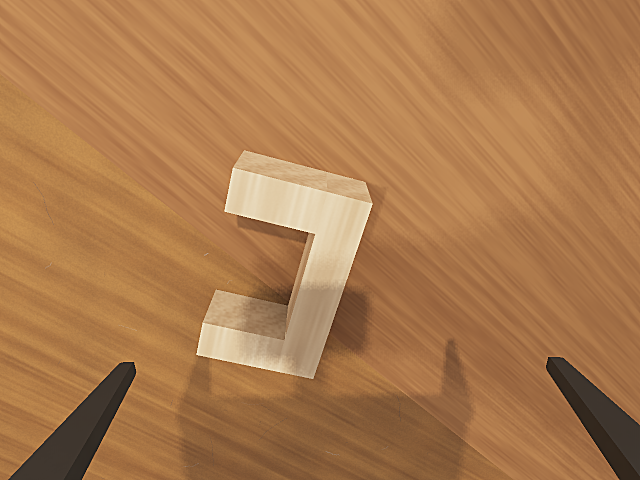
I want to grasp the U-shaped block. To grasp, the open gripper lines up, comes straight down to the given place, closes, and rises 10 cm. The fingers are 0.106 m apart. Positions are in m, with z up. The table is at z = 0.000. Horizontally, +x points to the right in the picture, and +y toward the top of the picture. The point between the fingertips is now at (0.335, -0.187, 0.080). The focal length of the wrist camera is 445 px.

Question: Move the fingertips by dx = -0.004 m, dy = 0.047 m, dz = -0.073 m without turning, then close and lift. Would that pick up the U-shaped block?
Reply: No.

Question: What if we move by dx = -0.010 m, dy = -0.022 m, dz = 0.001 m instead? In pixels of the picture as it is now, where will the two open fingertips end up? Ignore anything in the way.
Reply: (111, 431) and (495, 426)

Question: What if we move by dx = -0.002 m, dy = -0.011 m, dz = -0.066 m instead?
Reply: (195, 278) and (459, 275)
